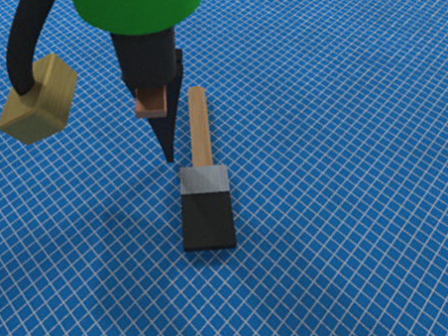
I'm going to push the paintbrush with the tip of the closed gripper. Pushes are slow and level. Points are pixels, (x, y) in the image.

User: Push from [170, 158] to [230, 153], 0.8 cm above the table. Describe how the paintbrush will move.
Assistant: It slides, and turns clockwise by about 30° (seen from above).
